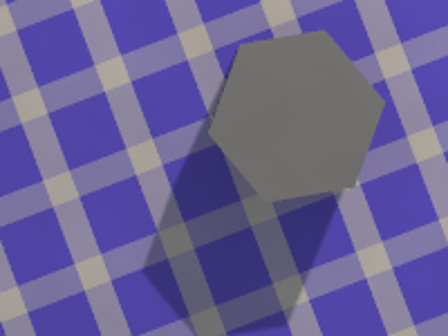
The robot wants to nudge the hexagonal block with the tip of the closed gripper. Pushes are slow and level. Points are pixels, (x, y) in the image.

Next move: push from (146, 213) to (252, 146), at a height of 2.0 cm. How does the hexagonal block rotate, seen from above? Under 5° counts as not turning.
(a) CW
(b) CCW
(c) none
c
